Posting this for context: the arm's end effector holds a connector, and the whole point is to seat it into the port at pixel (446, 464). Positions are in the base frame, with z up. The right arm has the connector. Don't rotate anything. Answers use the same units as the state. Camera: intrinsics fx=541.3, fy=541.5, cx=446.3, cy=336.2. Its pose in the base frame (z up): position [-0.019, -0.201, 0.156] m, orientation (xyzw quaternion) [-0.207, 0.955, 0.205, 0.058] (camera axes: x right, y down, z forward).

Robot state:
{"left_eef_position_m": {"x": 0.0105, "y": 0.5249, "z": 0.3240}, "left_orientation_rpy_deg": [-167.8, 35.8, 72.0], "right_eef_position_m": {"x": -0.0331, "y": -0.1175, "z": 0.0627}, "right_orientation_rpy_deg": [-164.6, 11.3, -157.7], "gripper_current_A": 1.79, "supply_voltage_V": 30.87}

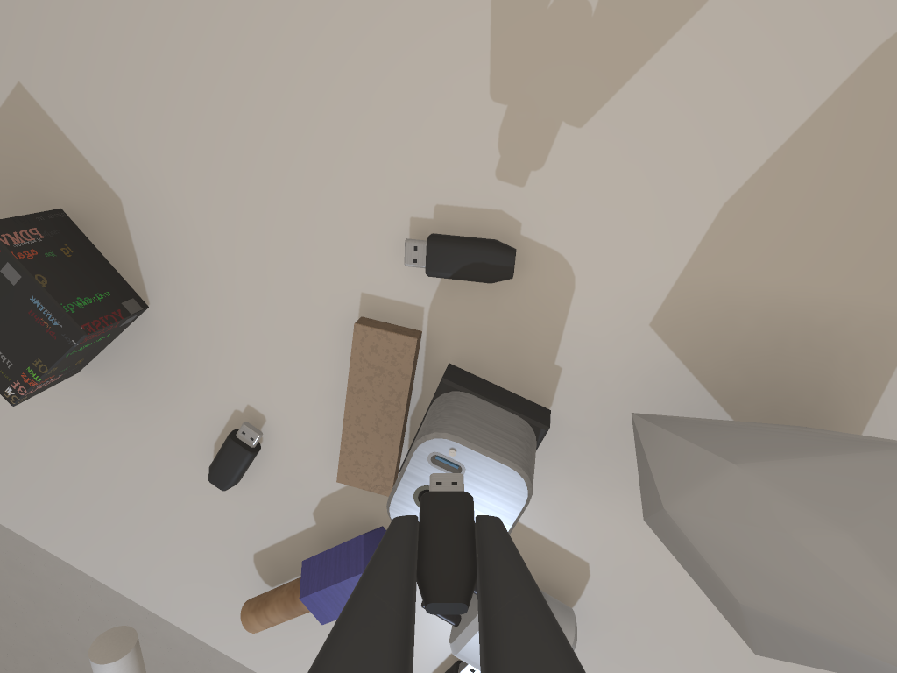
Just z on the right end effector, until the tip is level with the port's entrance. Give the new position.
{"x": -0.0331, "y": -0.1175, "z": 0.0517}
